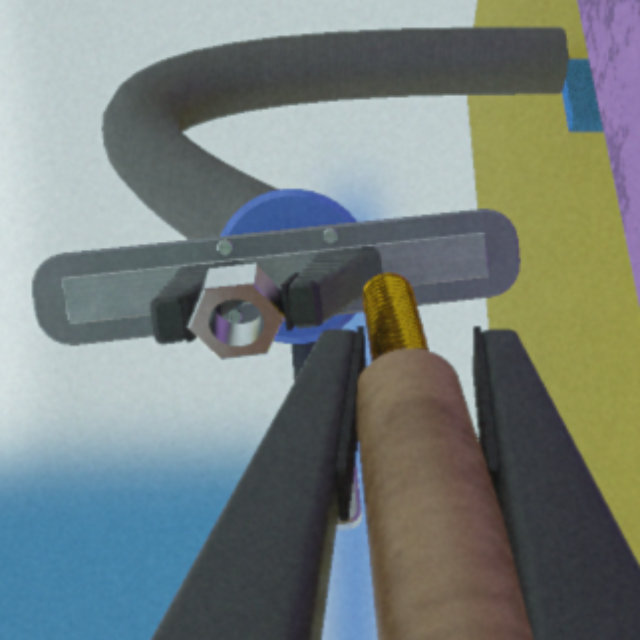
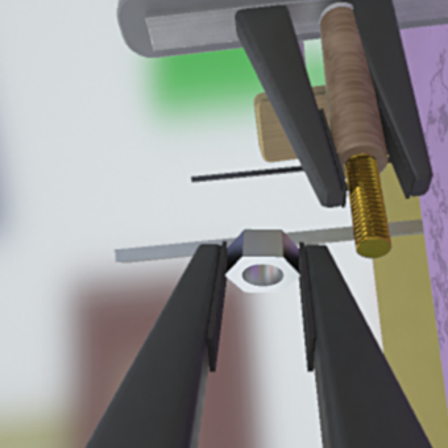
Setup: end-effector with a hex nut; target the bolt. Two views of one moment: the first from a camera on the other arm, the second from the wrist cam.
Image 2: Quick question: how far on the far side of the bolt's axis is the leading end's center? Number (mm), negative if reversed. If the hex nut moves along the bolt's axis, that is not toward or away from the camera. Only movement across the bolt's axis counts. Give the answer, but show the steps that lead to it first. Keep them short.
Image 2: leading end at (263, 247), bolt at (373, 249)
Image 1: leading end at (236, 323), bolt at (387, 294)
Let g be the gap along the axis, d the offset away from image 2's camera, and s the offset to the right in image 2
s ≈ -28.6 mm
In image 2 it looks -4.2 mm out along the axis: 0.82 g + 0.56 d + 0.07 s = -4.2
In image 1 it looks 0.4 mm out along the axis: 0.48 g + 0.86 d - 0.19 s = 0.4
Solving: g = 2.1 mm, d = -7.0 mm
Answer: -7.0

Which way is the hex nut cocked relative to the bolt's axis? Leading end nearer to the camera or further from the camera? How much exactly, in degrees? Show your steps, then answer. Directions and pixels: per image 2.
If it were straight, the hex nut would be seen about 55° from end-on
It's seen about 55° from end-on
Its tail end leans 55 - 55 = 0°
Answer: 0 degrees

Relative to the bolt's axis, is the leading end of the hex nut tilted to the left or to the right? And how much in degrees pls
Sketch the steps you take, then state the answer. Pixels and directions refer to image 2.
Leading end at (263, 247)
10 mm back along its center line: (262, 280)
If it were straight, that would be at (262, 280)
The difference has a component of 0.0 px to the right
At about 4.08 px/mm, that's 0.0 / 4.08 = 0.0 mm
Its tail end leans asin(0.0 / 10) = 0° that way
Answer: 0 degrees
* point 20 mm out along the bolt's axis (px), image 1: (378, 250)
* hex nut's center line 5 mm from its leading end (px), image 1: (238, 310)
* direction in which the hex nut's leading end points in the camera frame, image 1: [0.14, 0.47, -0.87]
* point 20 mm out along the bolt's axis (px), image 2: (384, 317)
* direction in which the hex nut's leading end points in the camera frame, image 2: [0.00, -0.77, 0.64]
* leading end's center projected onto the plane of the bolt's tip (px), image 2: (263, 240)
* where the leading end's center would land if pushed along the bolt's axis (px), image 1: (235, 328)

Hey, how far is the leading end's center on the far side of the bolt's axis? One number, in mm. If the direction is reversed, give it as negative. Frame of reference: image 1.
6.8

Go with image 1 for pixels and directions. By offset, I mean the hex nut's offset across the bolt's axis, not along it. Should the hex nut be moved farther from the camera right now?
No
